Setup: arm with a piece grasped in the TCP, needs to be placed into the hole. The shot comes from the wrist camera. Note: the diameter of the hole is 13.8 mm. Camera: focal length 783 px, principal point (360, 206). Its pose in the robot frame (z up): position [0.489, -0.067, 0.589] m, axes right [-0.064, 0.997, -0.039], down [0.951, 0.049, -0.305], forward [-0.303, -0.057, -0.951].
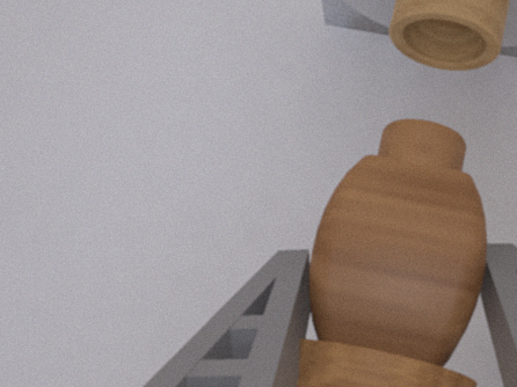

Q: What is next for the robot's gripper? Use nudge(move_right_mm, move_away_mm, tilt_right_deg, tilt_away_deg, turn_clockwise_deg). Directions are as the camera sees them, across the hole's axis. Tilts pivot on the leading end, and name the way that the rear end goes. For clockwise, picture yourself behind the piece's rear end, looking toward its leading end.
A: nudge(-0.1, 0.2, 0, 0, 0)

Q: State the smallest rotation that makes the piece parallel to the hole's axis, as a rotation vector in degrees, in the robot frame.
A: [0, 0, 0]

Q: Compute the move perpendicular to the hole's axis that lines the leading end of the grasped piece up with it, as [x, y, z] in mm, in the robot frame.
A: [0.0, -0.1, -0.2]
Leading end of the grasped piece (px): (424, 137)
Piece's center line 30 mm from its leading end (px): (386, 323)
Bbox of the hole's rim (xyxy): [402, 20, 485, 64]
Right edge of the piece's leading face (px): (464, 145)
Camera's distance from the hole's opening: 13.2 cm
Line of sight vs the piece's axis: 67°
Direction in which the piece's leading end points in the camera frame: [0.21, -0.93, 0.30]
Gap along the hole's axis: 1.69 cm
